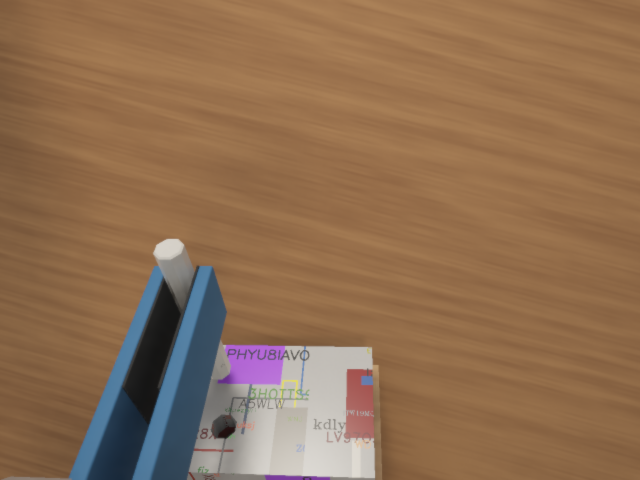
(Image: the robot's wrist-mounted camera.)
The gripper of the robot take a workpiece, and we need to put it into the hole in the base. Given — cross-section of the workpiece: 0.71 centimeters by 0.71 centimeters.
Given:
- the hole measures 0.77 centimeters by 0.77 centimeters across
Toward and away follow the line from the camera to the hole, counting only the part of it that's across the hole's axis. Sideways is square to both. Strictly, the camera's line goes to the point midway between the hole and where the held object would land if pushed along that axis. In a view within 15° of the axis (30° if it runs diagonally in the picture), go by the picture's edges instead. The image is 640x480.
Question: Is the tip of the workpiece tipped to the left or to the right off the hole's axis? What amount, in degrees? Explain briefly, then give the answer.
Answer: Tip at [220, 370]
50 mm back along its center line: [177, 270]
If it were straight, that would be at [181, 270]
The difference has a component of 3.5 px to the left
At about 4.0 px/mm, that's 3.5 / 4.0 = 0.9 mm
Its tail end leans asin(0.9 / 50) = 1° that way, so its tip points to the right
Answer: 1 deg right
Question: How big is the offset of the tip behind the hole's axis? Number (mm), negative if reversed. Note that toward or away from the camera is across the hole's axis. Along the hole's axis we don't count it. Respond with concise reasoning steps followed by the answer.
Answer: Tip at [220, 370], hole at [223, 426]
Gap along the axis ≈ 3.6 mm
Pushed straight in, it lands at [222, 376]
Its miss has a component of 46.1 px away from the viewer
Scale that way ≈ 2.68 px/mm
Offset = 46.1 / 2.68 = 17.2 mm
Answer: 17.2
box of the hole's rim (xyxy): [211, 414, 236, 438]
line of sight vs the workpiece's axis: 34 deg
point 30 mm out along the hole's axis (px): [202, 377]
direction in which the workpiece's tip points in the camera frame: [0.06, 0.70, 0.71]
